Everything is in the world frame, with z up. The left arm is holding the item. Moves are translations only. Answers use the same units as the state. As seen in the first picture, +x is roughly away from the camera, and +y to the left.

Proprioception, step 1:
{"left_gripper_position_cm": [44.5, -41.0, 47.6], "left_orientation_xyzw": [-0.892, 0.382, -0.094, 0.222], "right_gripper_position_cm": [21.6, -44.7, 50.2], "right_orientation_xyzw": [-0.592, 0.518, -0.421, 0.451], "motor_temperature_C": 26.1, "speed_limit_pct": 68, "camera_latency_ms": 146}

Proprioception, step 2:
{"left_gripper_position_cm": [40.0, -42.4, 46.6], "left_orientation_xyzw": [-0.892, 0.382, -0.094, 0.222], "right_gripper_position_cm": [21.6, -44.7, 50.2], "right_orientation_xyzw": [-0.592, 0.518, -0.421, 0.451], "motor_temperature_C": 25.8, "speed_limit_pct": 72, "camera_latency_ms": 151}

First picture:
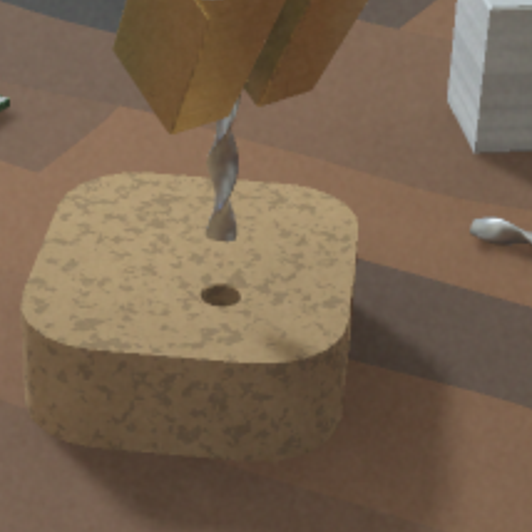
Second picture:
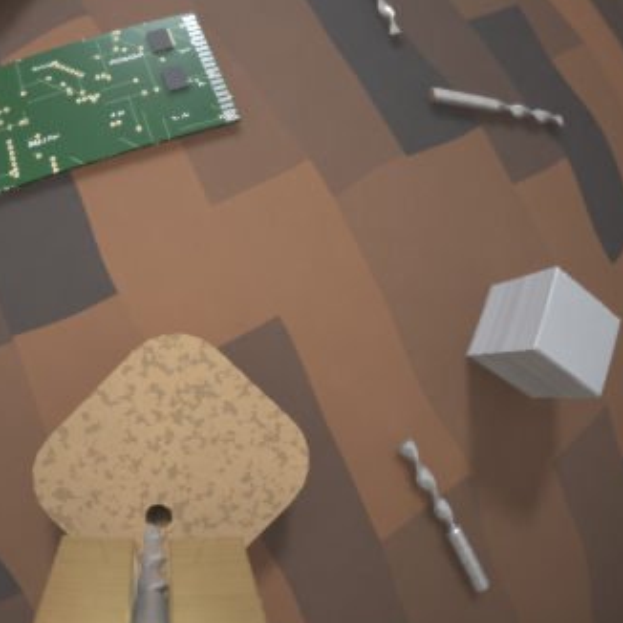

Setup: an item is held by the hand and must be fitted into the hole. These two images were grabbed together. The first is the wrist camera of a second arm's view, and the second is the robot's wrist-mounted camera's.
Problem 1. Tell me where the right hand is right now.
[21.6, -44.7, 50.2]

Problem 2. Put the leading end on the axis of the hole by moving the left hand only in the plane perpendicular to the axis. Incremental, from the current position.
[0.0, 0.0, 0.0]

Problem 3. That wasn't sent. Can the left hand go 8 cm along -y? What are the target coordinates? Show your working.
Now at [40.0, -42.4, 46.6]
Move by [0.0, -8.0, 0.0]
x: 40.0 + 0.0 = 40.0
y: -42.4 - 8.0 = -50.4
z: 46.6 + 0.0 = 46.6
Answer: [40.0, -50.4, 46.6]
